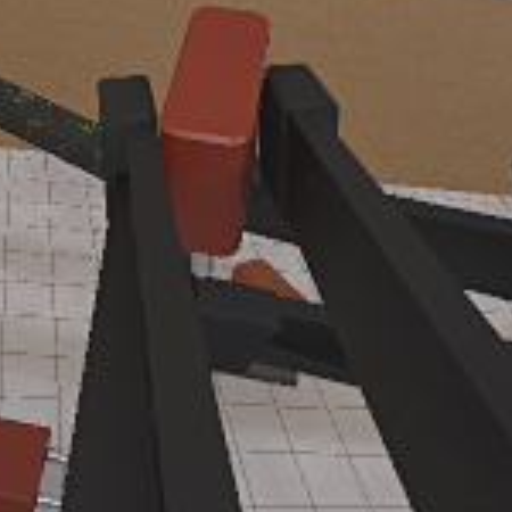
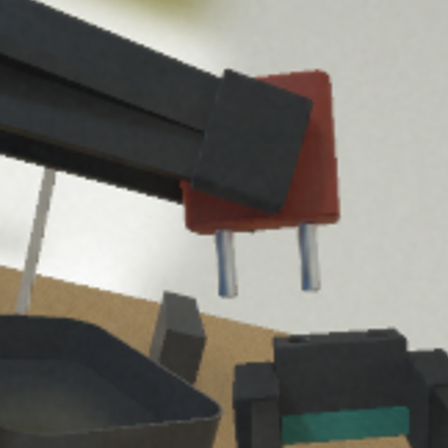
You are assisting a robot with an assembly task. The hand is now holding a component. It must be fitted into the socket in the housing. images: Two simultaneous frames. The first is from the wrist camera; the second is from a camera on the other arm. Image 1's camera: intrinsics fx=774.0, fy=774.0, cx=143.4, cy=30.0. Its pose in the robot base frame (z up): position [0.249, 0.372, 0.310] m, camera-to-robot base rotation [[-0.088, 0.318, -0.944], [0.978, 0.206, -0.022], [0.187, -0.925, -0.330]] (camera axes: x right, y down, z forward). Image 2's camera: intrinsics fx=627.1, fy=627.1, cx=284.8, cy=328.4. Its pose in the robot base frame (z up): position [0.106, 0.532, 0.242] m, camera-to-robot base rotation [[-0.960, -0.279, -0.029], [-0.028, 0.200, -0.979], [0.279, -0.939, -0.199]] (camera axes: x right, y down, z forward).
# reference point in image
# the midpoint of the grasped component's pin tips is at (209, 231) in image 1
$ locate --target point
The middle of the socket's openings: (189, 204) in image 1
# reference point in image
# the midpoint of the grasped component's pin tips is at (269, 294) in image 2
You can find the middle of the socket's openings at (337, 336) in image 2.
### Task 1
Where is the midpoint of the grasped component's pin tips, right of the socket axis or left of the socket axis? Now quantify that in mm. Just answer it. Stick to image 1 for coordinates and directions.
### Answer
6 mm right

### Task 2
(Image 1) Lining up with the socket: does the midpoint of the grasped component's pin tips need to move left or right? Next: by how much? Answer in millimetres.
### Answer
6 mm left

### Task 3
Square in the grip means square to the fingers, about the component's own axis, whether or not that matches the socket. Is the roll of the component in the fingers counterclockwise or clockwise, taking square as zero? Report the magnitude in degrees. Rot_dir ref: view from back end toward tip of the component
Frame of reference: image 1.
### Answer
18° clockwise

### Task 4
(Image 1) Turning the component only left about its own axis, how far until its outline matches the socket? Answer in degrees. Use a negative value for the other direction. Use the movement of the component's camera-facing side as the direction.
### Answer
-10

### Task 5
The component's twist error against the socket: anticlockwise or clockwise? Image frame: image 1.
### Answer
The twist error is clockwise.

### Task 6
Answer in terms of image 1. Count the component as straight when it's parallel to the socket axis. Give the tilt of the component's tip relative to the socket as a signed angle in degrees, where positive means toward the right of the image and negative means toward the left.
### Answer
+9°

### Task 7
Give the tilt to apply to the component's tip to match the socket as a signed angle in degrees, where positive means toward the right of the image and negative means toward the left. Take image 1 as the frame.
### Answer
-9°

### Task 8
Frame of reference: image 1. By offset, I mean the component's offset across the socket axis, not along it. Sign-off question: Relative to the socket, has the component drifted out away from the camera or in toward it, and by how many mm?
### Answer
In toward the camera, 14 mm

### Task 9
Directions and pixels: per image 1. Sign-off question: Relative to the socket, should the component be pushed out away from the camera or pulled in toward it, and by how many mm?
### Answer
Out away from the camera, 14 mm
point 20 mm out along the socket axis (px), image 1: (206, 147)
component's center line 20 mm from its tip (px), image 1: (213, 167)
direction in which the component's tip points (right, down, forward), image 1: [0.02, 0.78, 0.63]
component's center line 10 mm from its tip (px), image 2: (266, 250)
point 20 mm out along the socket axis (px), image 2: (333, 251)
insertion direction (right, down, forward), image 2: [0.06, 0.98, 0.20]
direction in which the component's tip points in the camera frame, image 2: [0.07, 1.00, 0.04]
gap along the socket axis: 11 mm
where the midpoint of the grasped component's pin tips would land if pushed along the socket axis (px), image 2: (272, 343)
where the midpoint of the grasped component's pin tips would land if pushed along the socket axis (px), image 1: (199, 262)

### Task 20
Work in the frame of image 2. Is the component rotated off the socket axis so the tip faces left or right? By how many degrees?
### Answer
1° right
